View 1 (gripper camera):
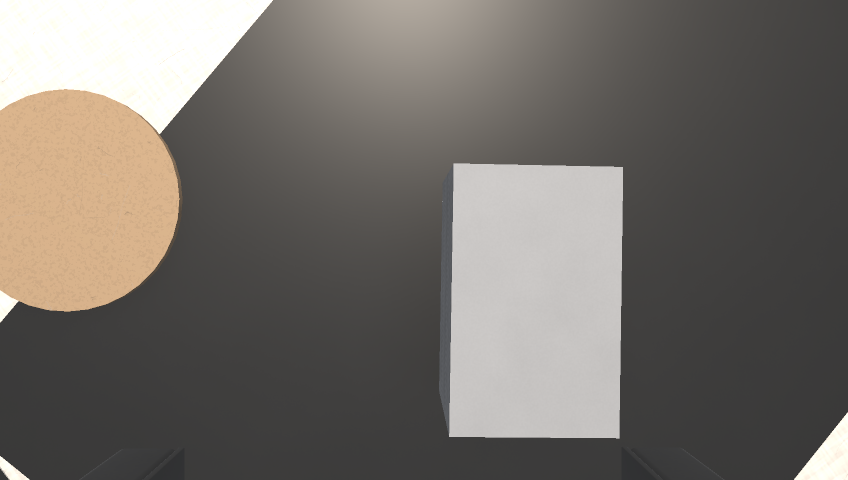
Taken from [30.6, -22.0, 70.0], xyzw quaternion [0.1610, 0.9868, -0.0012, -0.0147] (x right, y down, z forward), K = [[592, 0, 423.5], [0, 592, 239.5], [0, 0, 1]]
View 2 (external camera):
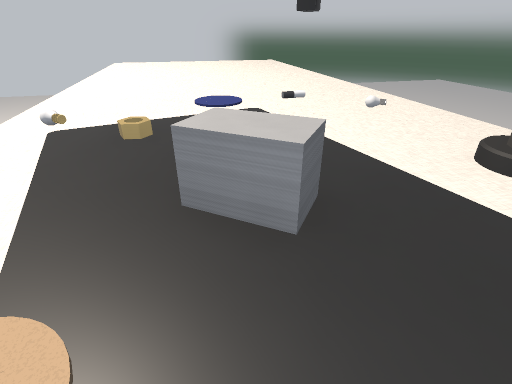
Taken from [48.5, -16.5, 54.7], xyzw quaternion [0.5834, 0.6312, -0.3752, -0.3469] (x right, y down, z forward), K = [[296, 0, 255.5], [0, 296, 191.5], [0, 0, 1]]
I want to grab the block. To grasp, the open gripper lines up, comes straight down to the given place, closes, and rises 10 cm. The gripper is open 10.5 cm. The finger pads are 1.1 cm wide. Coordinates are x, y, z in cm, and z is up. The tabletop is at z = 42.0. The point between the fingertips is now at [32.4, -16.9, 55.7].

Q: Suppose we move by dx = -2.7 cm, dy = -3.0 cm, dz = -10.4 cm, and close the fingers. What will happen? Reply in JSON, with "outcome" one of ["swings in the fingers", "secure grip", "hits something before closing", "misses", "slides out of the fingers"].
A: {"outcome": "hits something before closing"}
